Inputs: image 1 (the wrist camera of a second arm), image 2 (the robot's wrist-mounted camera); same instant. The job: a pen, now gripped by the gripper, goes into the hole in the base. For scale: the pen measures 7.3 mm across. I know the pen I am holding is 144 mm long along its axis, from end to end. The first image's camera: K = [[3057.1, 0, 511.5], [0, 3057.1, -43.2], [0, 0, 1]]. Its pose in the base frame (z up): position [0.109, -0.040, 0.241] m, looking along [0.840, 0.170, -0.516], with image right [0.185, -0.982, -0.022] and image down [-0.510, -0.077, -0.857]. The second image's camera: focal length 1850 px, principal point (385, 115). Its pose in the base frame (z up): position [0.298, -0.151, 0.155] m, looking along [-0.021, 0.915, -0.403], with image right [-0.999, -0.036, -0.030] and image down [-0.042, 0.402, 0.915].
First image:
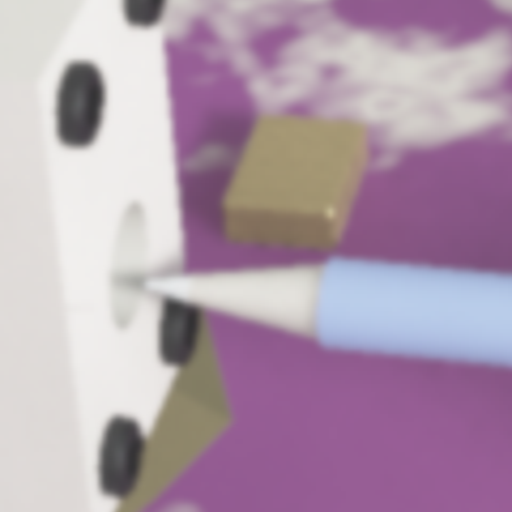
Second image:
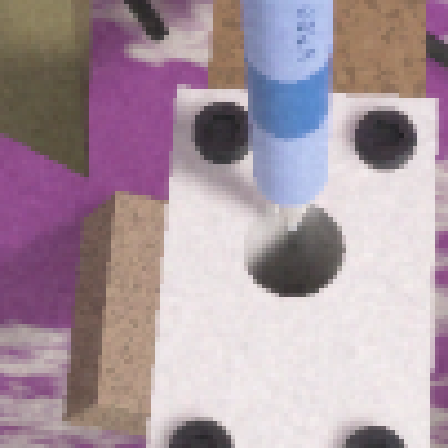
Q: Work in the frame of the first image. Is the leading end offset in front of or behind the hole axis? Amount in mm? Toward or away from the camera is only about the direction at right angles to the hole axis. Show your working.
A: The first image: leading end at (147, 284), hole at (129, 265)
The second image: leading end at (292, 227), hole at (293, 249)
Let g be the gap along the axis, d the offset away from the first image's camera, and s the offset downward in the first image
s ≈ 1.4 mm
In the first image it looks 1.7 mm out along the axis: 0.96 g + 0.28 d = 1.7
In the second image it looks -0.1 mm across the axis (right is positive): -0.74 d + 0.68 s = -0.1
Solving: g = 1.4 mm, d = 1.4 mm
Final answer: 1.4 mm behind
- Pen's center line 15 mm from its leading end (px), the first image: (322, 301)
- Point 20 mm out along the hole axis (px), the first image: (364, 288)
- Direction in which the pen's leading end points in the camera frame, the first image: [-0.98, -0.08, 0.17]
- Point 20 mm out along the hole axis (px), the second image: (291, 178)
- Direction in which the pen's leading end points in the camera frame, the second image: [-0.04, 0.40, 0.91]
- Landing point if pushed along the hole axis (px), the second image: (292, 231)
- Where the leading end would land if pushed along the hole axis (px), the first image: (131, 282)
